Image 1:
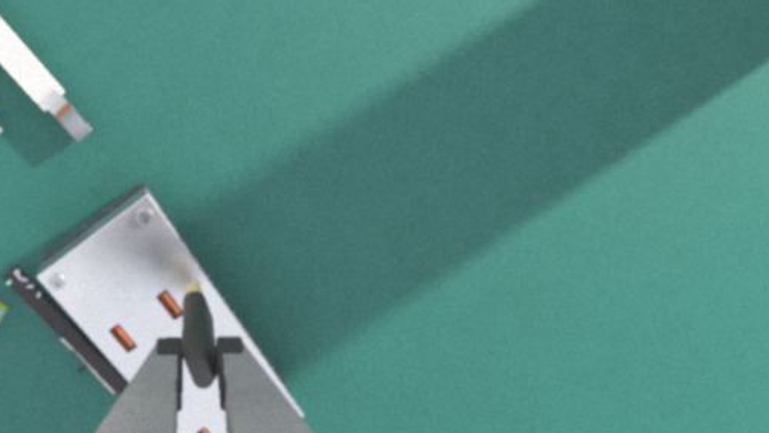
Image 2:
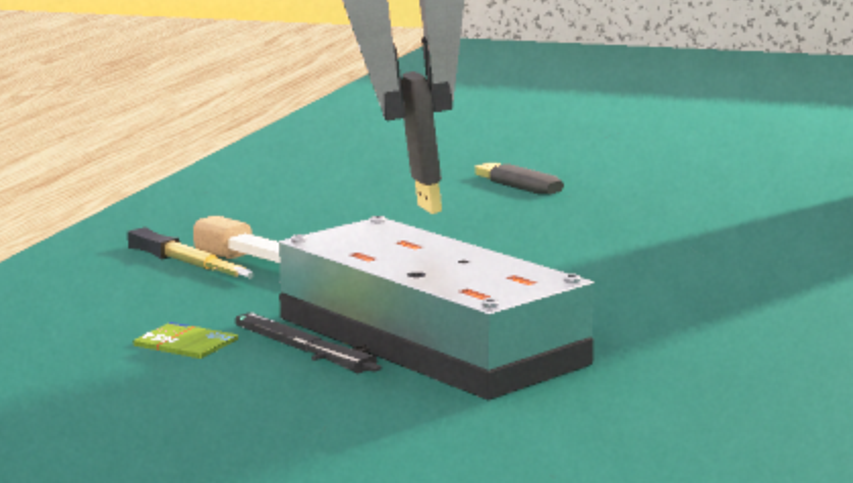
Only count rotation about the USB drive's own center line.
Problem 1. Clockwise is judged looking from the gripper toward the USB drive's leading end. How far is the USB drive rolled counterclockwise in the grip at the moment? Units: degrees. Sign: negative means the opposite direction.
+18
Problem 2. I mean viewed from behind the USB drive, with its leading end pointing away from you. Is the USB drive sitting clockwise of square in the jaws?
no
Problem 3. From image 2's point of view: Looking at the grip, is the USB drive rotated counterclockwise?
yes
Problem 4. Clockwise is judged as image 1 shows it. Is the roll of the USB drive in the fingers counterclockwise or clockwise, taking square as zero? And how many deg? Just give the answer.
18 degrees counterclockwise
